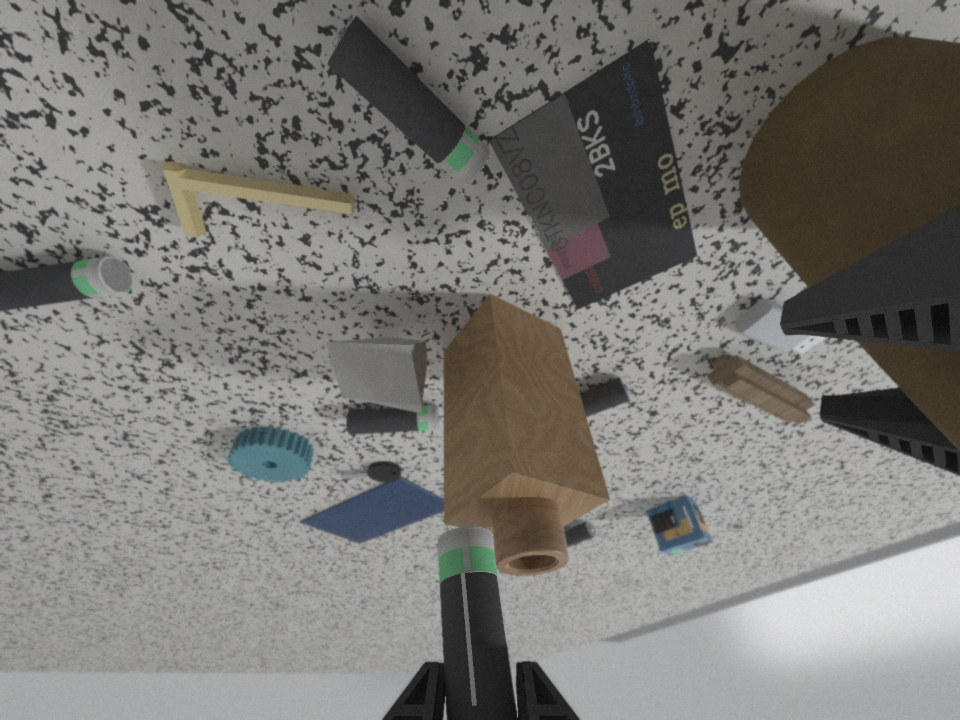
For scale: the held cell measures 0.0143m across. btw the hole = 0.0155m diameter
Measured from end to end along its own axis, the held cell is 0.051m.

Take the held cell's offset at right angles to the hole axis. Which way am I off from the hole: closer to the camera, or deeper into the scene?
Closer to the camera.

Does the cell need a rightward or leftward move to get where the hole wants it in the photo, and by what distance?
Rightward, 18.8 mm

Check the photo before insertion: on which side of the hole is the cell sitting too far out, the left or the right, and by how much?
The left, 18.8 mm

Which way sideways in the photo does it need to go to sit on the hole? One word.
right

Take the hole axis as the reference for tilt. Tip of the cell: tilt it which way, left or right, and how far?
4° to the right
